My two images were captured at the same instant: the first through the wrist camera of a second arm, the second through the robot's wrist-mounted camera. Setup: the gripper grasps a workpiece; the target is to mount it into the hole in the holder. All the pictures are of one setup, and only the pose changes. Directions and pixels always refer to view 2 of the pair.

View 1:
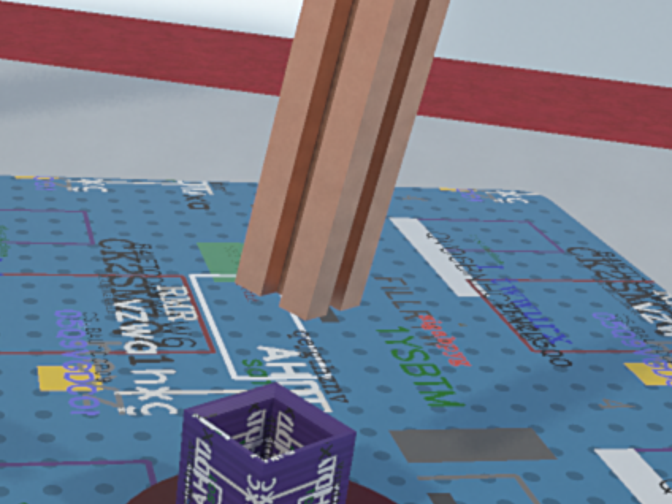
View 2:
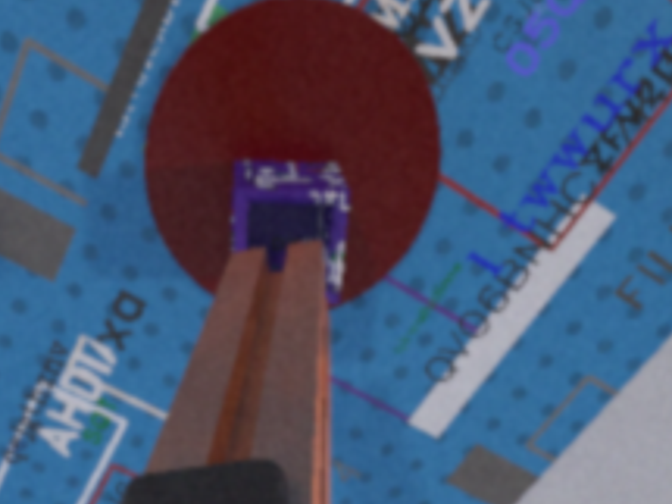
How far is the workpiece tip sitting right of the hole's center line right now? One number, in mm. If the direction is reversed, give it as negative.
-3.3
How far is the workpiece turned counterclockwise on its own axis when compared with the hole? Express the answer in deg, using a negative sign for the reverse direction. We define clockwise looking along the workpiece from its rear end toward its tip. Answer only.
10
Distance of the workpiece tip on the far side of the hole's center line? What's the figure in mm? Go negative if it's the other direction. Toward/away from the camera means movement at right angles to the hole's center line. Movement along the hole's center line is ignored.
-1.0
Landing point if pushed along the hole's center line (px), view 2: (275,248)

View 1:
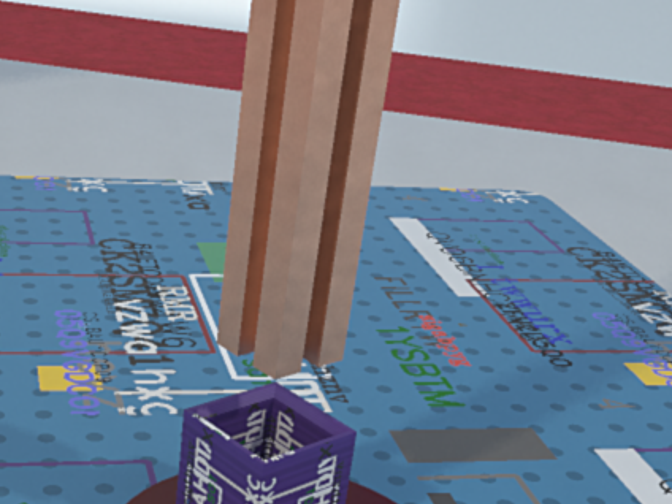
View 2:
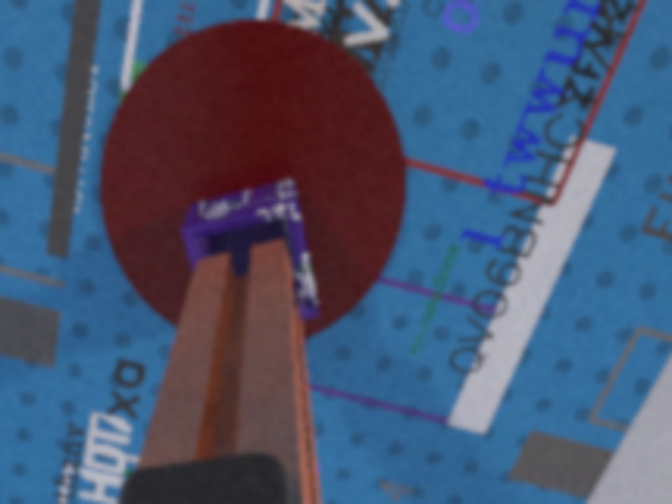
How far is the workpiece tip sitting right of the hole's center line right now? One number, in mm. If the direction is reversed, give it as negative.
-0.1
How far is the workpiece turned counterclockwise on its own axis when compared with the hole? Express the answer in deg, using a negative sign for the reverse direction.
0
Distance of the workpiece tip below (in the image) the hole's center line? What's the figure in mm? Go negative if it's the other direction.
-0.2
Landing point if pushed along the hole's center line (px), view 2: (251,273)
